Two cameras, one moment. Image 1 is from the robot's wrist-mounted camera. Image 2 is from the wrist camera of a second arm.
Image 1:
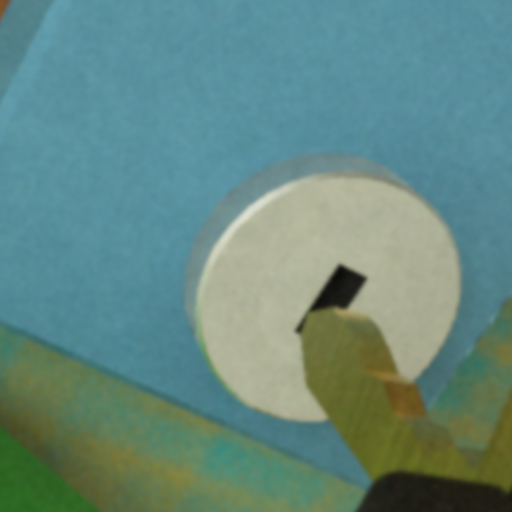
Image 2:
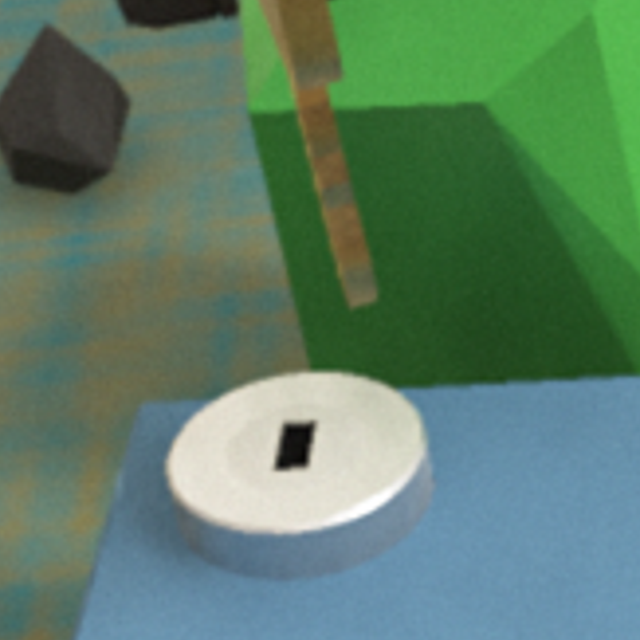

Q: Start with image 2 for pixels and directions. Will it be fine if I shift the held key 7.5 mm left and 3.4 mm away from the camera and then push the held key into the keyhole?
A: Not yet. Tilt the held key's tail end 4 degrees right, pivoting on its tip. Roll it 17 degrees clockwise, as seen from its tail end. Then make that move, and slide it straight in.
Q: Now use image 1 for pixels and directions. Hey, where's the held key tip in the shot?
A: (319, 326)
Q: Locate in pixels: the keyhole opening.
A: (330, 304)
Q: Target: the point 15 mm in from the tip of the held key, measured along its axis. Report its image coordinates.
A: (411, 443)
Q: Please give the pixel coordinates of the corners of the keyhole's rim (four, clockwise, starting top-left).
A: (338, 262), (368, 277), (322, 346), (293, 331)
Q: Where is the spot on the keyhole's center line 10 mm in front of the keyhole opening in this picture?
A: (370, 357)
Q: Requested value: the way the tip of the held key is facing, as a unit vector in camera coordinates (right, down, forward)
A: [-0.16, -0.46, 0.87]
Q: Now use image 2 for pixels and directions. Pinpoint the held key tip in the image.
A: (361, 298)
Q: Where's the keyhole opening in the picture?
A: (295, 445)
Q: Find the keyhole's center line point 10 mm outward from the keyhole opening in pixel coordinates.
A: (277, 350)
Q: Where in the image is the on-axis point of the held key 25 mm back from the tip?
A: (291, 15)
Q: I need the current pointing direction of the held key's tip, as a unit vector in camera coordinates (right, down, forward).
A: [0.21, 0.78, 0.59]
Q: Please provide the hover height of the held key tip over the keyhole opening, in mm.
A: 15.8 mm
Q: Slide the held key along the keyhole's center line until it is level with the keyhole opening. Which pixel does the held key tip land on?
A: (385, 454)
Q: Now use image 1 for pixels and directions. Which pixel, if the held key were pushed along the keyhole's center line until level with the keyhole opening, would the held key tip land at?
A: (262, 245)
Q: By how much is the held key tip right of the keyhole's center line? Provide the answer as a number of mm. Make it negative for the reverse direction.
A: -6.2
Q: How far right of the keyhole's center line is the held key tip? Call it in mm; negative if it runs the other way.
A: -6.2
